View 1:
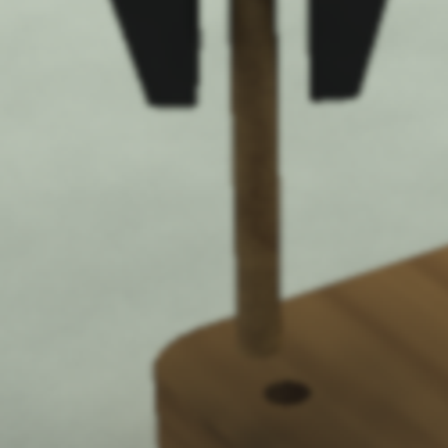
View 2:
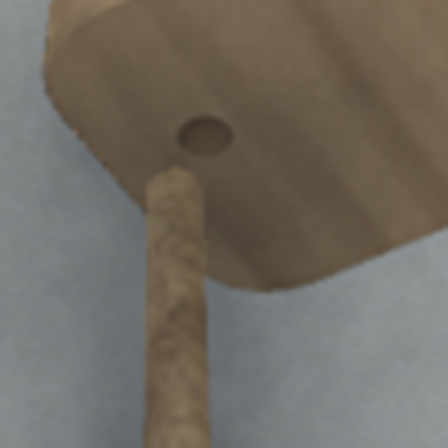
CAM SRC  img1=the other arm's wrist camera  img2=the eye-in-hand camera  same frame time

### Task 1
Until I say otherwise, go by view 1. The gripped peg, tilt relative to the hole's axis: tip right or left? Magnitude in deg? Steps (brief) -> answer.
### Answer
Tip at (259, 346)
30 mm back along its center line: (253, 47)
If it were straight, that would be at (251, 48)
The difference has a component of 2.4 px right
At about 11.6 px/mm, that's 2.4 / 11.6 = 0.2 mm
Its back end leans asin(0.2 / 30) = 0° that way
=> 0°
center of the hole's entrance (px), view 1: (286, 393)
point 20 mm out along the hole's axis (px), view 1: (283, 204)
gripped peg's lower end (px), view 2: (174, 190)
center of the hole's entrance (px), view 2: (205, 136)
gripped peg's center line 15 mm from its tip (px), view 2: (176, 398)
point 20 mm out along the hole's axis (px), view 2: (213, 402)
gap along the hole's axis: 5.0 mm
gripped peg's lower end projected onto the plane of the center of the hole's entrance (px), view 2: (174, 133)
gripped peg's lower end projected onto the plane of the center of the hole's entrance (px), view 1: (260, 391)
